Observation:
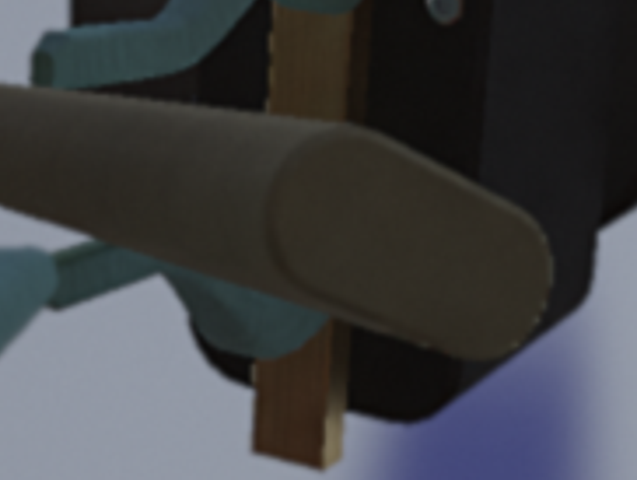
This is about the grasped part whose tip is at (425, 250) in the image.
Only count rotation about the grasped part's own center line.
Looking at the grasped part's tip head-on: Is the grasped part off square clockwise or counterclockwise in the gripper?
clockwise

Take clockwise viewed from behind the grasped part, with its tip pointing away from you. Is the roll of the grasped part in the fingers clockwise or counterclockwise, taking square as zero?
counterclockwise

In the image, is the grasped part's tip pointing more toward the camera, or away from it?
toward
